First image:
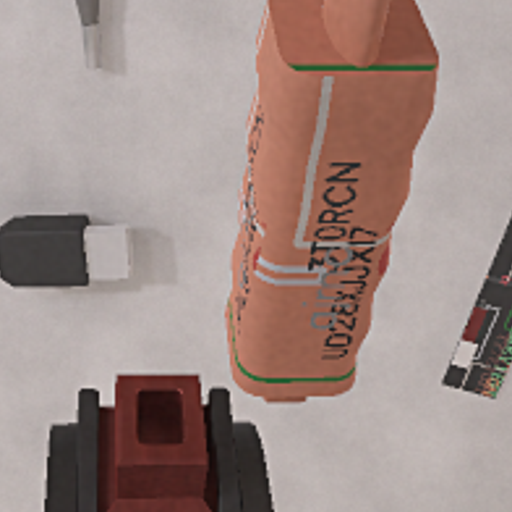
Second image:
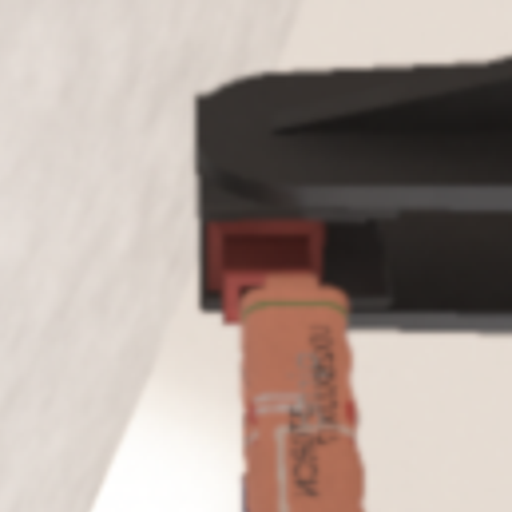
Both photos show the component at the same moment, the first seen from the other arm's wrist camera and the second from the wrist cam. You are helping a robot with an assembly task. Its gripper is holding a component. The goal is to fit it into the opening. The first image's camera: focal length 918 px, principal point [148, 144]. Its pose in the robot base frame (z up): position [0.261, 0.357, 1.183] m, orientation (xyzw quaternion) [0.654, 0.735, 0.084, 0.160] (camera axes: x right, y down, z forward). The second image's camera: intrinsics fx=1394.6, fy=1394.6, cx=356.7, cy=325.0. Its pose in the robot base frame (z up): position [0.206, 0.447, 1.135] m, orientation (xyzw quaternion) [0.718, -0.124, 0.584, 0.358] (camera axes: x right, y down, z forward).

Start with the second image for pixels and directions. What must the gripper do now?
Shift the component 0.0024 m left and 0.0090 m away from the camera. Then slide it straight in.
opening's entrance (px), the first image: [160, 415]
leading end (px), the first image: [281, 378]
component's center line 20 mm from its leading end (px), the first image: [316, 200]
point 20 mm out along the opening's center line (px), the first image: [174, 257]
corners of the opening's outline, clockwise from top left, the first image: [136, 388], [181, 388], [185, 442], [138, 443]
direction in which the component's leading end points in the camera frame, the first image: [-0.02, 0.74, 0.67]
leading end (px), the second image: [290, 288]
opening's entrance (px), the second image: [266, 300]
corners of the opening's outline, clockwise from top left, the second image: [239, 286], [292, 286], [292, 315], [239, 315]
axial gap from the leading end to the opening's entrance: 0.0082 m
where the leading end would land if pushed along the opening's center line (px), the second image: [288, 231]
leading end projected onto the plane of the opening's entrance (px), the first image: [268, 435]
